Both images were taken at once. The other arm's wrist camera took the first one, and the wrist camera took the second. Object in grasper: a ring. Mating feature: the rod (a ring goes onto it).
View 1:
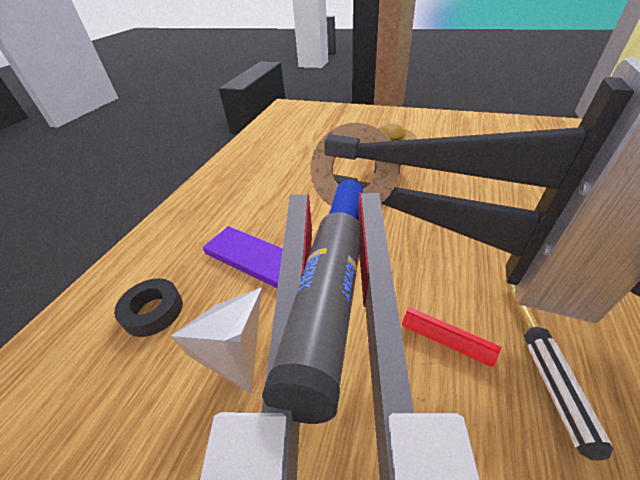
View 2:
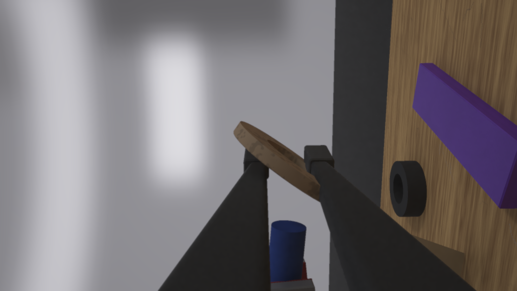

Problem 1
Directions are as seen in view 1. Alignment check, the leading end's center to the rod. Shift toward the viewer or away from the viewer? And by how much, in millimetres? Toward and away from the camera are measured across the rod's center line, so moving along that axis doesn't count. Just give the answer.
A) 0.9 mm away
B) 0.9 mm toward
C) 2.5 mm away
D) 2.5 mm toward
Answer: C
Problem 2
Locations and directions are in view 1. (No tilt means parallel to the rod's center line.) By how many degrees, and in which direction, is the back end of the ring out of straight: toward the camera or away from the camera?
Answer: 29.9°, away from the camera
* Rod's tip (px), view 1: (349, 192)
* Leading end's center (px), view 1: (353, 168)
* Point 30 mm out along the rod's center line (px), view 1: (355, 166)
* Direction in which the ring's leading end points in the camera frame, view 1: [-0.17, 0.12, -0.98]
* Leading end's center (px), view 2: (286, 168)
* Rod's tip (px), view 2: (288, 226)
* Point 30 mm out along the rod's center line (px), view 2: (296, 147)
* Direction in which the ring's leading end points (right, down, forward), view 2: [-0.57, 0.81, 0.12]
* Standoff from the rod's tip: 21.7 mm
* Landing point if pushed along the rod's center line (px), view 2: (281, 225)
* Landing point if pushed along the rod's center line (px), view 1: (349, 187)
